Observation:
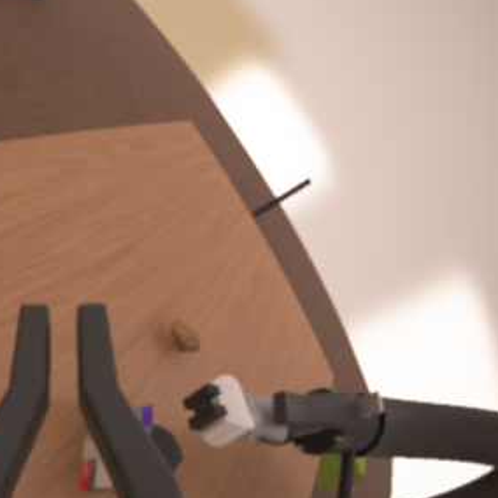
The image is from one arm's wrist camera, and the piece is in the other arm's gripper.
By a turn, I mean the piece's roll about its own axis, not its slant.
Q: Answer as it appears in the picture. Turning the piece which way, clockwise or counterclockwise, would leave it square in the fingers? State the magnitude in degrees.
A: 18 degrees clockwise

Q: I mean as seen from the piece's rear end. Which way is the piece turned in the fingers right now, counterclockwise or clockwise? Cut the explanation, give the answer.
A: Clockwise

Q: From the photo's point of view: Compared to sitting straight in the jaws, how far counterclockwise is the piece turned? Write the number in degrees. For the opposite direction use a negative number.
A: +18

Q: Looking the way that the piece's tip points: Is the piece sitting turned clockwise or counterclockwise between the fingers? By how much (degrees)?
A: 18 degrees clockwise
